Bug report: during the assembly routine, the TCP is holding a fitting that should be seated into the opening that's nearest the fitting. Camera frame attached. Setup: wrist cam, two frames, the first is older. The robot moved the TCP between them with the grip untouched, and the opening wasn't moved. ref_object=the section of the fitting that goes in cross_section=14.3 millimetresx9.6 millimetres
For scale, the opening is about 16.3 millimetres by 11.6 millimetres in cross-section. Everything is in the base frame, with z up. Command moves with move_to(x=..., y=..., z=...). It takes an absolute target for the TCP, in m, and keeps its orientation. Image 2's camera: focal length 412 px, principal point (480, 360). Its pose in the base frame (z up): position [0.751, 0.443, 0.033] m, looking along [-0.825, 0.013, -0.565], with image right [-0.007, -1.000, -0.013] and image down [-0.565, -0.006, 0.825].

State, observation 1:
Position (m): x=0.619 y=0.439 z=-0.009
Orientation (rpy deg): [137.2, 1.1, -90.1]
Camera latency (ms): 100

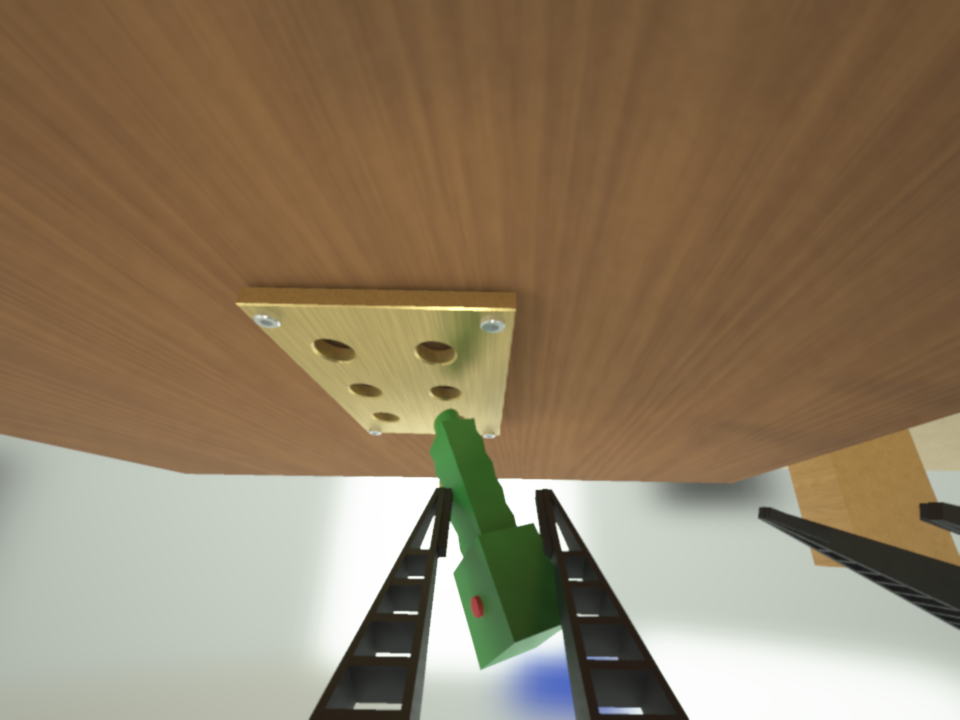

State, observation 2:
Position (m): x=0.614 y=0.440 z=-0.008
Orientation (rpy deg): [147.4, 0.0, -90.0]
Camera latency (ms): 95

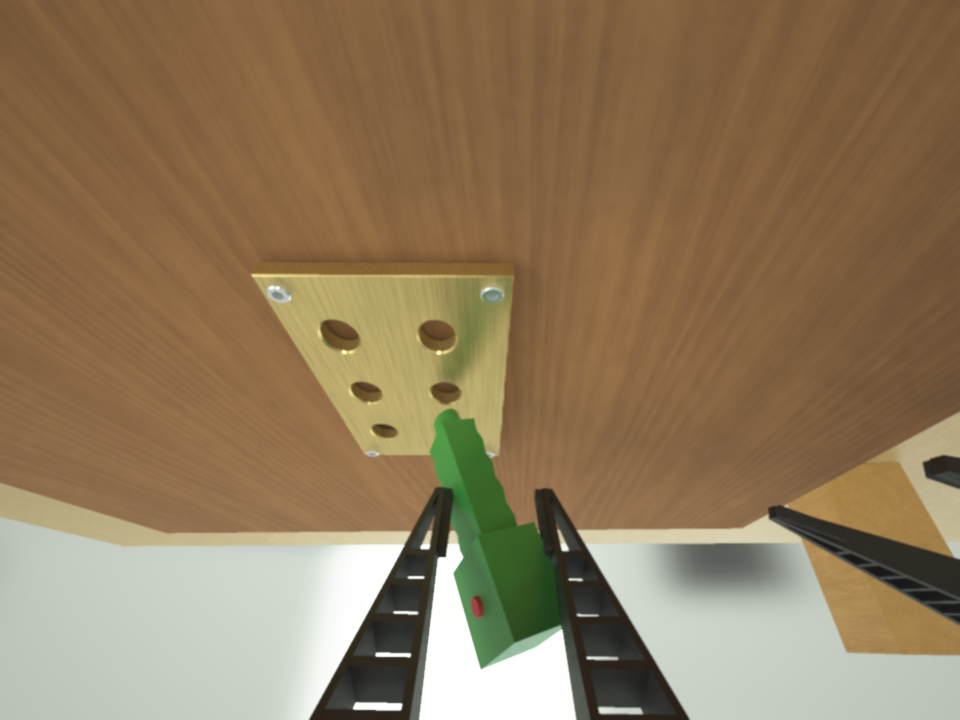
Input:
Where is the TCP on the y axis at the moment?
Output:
0.440

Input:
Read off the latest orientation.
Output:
[147.4, 0.0, -90.0]

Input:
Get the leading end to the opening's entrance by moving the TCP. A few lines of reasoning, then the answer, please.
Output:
Now at x=0.614 y=0.440 z=-0.008
Move by x=0.003 y=0.000 z=-0.009
x: 0.614 + 0.003 = 0.617
y: 0.440 + 0.000 = 0.440
z: -0.008 - 0.009 = -0.017
Answer: move_to(x=0.617, y=0.440, z=-0.017)
